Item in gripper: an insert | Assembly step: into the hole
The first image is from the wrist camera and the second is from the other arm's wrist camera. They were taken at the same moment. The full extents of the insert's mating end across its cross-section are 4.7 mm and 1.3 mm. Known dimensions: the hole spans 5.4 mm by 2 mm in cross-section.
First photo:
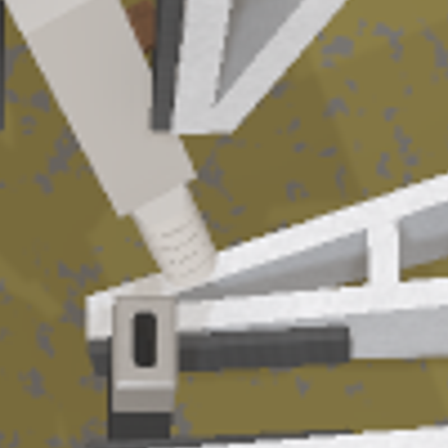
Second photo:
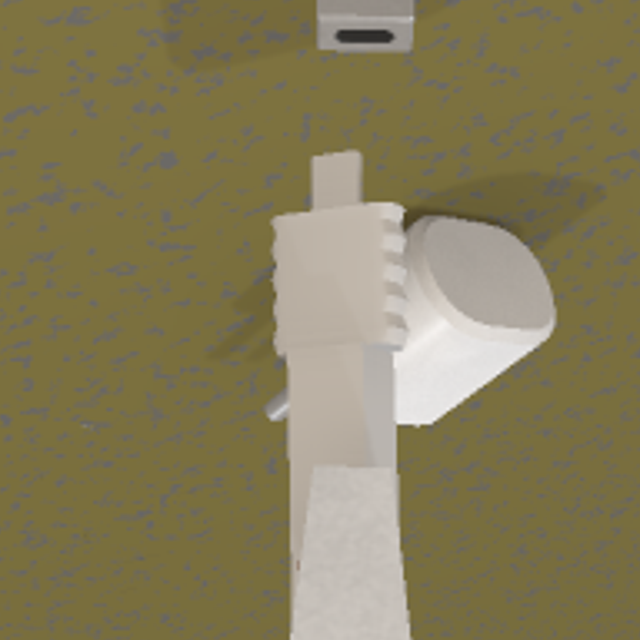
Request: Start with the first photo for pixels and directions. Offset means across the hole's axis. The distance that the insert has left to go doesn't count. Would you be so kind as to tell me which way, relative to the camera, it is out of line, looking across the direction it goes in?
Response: Away from the camera

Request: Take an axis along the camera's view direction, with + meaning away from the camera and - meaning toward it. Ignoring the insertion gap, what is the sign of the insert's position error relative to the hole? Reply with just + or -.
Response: +

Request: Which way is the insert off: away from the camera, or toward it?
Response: away

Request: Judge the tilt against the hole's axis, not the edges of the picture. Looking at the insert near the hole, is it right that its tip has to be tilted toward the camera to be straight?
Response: Yes

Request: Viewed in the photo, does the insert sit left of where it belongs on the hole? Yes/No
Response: No

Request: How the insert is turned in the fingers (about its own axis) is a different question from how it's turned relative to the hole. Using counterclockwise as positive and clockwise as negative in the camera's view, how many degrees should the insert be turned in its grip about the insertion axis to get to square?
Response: -25°

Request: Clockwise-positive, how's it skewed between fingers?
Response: -25°

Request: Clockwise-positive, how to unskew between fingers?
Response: +25°

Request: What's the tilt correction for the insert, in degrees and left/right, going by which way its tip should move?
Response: 13° left

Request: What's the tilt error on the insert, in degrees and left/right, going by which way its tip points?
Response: 13° right

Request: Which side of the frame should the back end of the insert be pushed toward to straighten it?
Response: Right

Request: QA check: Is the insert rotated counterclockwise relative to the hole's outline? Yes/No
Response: Yes

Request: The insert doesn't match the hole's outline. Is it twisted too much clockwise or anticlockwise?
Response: anticlockwise

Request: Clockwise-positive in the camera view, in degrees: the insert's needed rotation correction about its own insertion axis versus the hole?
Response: 25°
